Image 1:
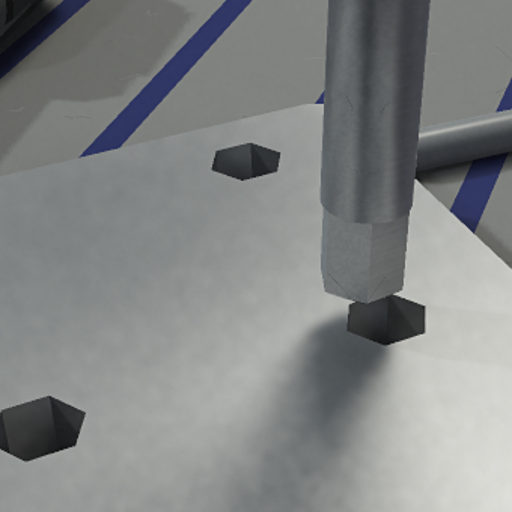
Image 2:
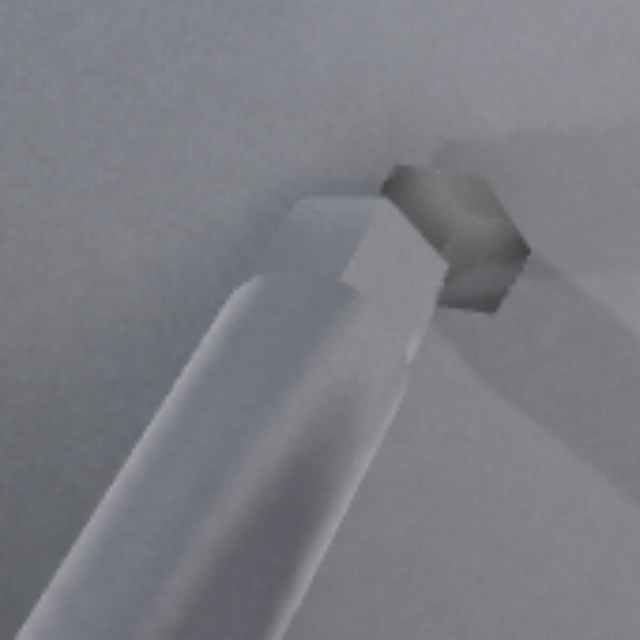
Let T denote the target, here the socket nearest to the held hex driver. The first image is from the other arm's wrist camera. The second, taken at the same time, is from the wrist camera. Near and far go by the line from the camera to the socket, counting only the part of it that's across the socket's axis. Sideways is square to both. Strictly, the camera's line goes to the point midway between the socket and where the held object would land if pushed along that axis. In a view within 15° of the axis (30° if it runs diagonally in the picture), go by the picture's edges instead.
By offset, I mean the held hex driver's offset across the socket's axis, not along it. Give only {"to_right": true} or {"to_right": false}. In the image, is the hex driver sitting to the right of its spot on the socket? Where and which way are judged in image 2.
{"to_right": false}
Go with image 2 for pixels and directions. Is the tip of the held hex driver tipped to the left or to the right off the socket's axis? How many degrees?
left, 3 degrees
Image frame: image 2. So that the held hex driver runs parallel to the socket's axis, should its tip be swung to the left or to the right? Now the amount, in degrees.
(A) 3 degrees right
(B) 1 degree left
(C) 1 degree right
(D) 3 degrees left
A
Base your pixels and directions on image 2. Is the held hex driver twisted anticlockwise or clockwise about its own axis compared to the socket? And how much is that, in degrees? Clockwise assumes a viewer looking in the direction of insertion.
anticlockwise, 9 degrees
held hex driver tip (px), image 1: x=361, y=282
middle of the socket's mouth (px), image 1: x=386, y=318
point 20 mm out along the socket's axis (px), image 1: x=389, y=155
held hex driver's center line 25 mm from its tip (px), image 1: x=375, y=61
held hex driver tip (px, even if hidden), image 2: x=364, y=263
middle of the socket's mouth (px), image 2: x=445, y=240
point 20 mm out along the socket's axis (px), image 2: x=327, y=420
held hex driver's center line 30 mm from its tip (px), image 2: x=194, y=566
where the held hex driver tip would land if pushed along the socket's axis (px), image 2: x=394, y=221
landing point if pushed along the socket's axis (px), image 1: x=360, y=321
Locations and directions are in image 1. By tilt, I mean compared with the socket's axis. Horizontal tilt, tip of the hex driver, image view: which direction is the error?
Left
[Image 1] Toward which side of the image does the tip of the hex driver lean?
Left
